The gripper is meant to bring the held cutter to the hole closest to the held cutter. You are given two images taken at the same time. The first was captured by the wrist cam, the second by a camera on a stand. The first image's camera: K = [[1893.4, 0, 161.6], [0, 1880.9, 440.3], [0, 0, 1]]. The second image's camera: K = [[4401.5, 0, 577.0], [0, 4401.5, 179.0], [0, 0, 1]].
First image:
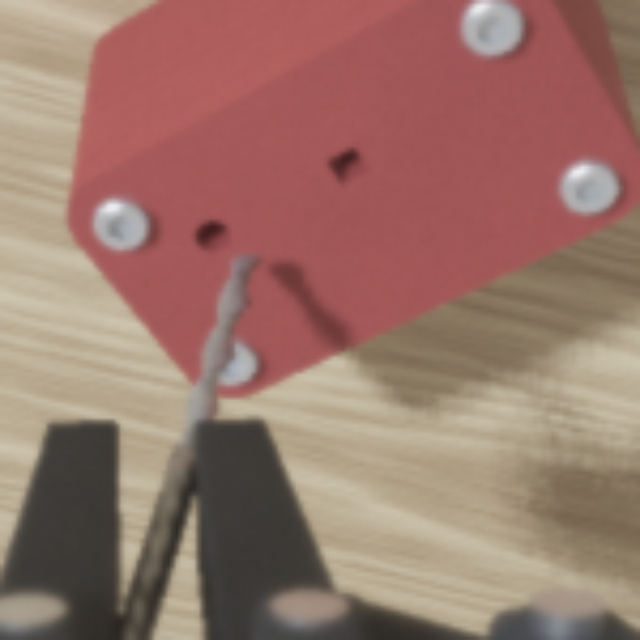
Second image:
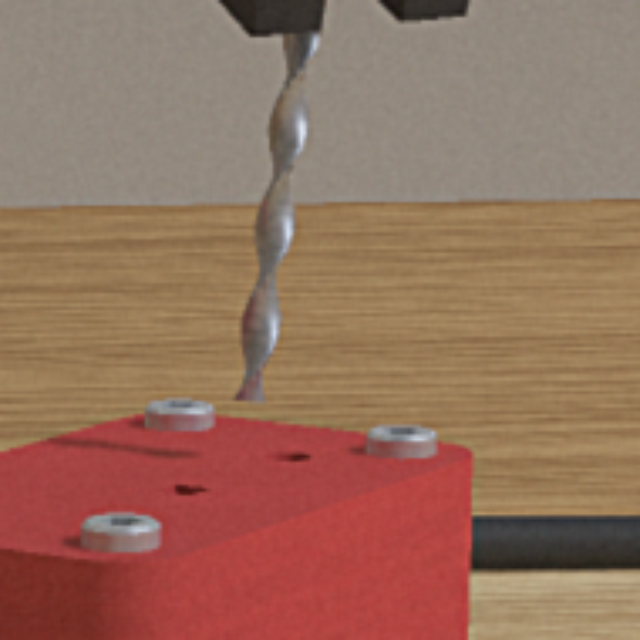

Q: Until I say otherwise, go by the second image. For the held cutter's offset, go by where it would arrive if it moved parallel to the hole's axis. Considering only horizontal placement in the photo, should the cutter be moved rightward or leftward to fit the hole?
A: It should be moved rightward.
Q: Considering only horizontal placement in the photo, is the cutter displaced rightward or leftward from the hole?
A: It's displaced leftward.
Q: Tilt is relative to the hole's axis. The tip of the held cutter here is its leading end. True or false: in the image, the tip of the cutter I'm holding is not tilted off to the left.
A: False
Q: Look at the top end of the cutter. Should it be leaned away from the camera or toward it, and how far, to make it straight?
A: Toward the camera, 7 degrees
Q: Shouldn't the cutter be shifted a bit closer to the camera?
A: No
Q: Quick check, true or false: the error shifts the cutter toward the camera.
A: True
